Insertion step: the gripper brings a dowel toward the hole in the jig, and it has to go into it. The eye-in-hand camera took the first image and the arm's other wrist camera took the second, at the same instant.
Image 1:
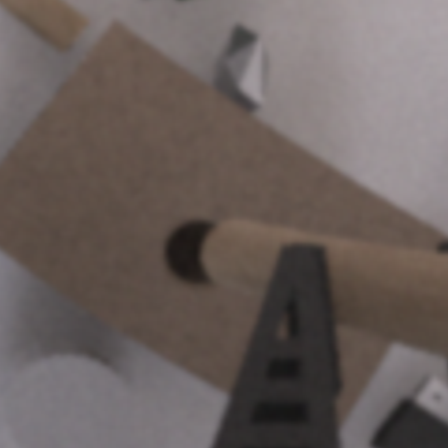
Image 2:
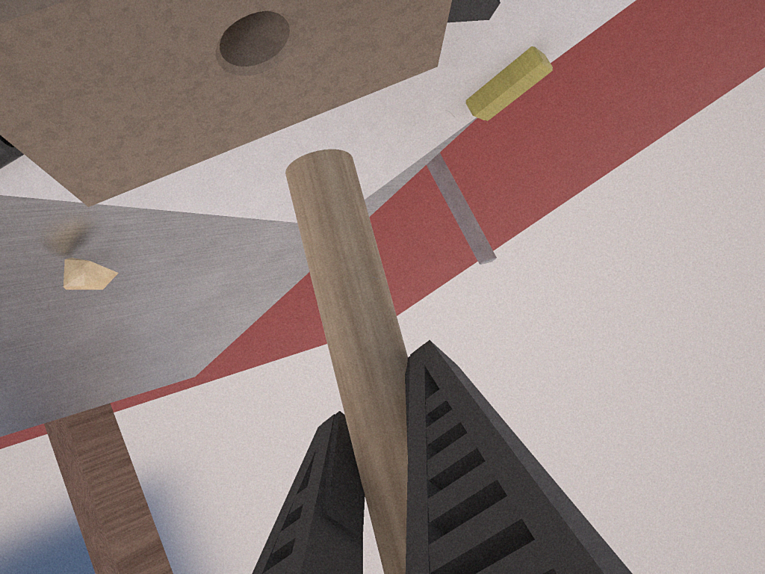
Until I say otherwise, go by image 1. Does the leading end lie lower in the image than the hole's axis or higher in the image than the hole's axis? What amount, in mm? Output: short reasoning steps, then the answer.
Leading end at (235, 252), hole at (199, 252)
Gap along the axis ≈ 28.2 mm
Pushed straight in, it lands at (200, 248)
Its miss has a component of 4.1 px up in the image
Scale that way ≈ 4.48 px/mm
Offset = 4.1 / 4.48 = 0.9 mm
Final answer: 0.9 mm higher

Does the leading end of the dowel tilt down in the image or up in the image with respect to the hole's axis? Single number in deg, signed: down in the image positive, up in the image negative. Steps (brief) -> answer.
Leading end at (235, 252)
50 mm back along its center line: (392, 293)
If it were straight, that would be at (338, 263)
The difference has a component of 36.3 px down in the image
At about 7.19 px/mm, that's 36.3 / 7.19 = 5.0 mm
Its tail end leans asin(5.0 / 50) = 6° that way, so its leading end points up in the image
Final answer: -6
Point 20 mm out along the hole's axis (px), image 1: (223, 256)
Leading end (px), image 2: (319, 167)
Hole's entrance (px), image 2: (257, 45)
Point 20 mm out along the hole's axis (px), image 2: (299, 129)
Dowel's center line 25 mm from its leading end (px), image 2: (352, 292)
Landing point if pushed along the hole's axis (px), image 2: (260, 47)

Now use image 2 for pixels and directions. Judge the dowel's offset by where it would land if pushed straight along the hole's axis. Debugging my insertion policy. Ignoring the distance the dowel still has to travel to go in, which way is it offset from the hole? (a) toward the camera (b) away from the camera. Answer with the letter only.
b

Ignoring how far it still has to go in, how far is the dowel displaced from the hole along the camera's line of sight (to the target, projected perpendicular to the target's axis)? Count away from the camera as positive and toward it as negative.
+0.9 mm

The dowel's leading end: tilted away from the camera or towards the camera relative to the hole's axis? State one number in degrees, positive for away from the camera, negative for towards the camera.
+1
